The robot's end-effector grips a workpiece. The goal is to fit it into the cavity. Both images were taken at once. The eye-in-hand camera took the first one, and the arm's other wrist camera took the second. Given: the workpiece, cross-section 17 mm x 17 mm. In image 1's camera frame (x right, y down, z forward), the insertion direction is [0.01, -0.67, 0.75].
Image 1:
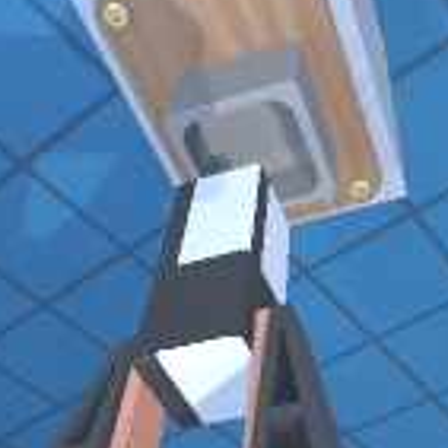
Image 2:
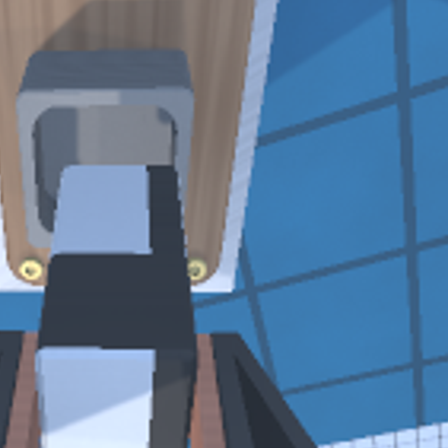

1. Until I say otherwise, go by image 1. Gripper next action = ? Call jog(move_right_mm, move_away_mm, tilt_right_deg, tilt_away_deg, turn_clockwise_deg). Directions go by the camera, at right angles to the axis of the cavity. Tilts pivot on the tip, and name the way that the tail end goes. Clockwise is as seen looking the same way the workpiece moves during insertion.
jog(2.1, -1.6, 0, 0, 0)
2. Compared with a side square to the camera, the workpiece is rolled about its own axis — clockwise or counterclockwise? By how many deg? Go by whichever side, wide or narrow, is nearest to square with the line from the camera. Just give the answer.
29° counterclockwise
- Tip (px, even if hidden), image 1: [234, 207]
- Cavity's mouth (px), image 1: [252, 160]
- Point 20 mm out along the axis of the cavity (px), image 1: [244, 220]
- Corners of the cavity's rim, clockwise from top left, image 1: [175, 127], [287, 94], [324, 190], [221, 217]
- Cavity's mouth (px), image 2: [104, 176]
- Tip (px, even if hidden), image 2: [118, 216]
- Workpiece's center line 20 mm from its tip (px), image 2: [117, 291]
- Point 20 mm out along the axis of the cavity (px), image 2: [100, 237]
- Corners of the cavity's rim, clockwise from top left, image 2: [30, 106], [179, 104], [169, 237], [39, 237]
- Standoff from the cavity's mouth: 14.4 mm
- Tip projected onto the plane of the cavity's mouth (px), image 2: [119, 173]
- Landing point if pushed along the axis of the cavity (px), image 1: [241, 165]
